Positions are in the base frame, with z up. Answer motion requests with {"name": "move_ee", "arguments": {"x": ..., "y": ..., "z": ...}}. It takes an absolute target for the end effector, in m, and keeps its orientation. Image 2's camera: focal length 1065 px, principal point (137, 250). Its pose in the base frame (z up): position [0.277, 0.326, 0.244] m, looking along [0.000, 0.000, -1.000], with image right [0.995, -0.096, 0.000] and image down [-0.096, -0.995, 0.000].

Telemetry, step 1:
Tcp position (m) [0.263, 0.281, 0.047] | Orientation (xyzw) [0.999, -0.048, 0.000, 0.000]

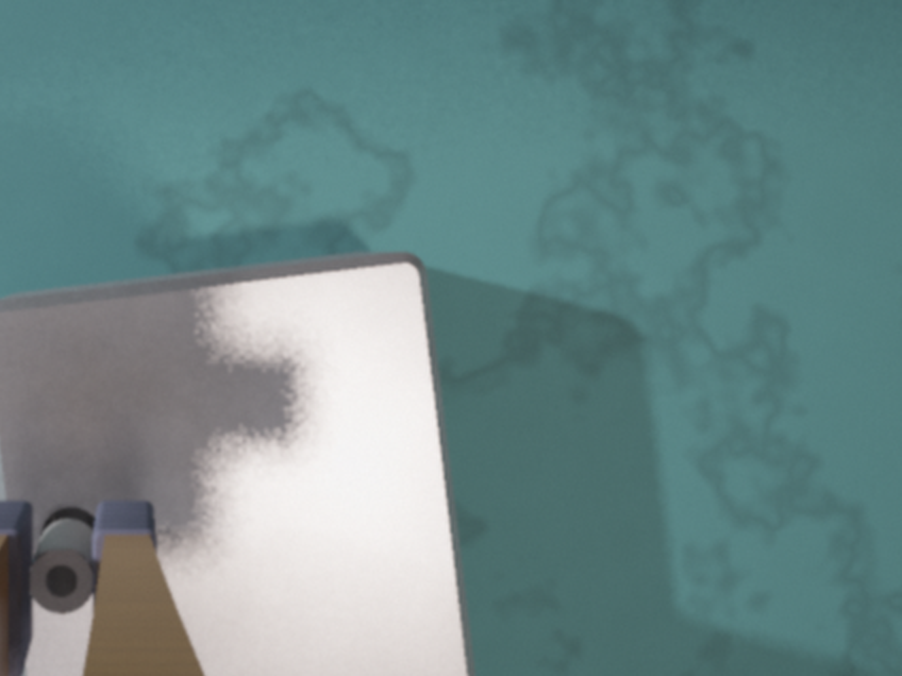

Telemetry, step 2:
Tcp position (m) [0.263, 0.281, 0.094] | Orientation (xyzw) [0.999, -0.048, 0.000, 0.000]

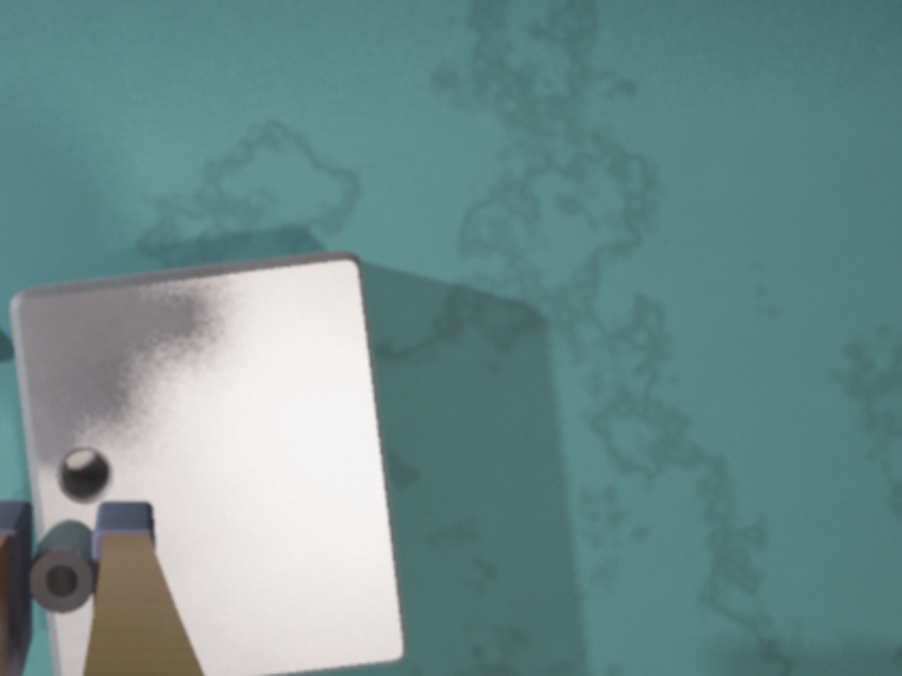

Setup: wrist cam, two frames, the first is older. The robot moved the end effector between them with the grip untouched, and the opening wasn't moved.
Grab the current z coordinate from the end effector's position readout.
0.094 m

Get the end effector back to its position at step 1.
{"name": "move_ee", "arguments": {"x": 0.263, "y": 0.281, "z": 0.047}}

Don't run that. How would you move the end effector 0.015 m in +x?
{"name": "move_ee", "arguments": {"x": 0.278, "y": 0.281, "z": 0.094}}

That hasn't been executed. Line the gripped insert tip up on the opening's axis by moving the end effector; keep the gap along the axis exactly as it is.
{"name": "move_ee", "arguments": {"x": 0.263, "y": 0.280, "z": 0.094}}
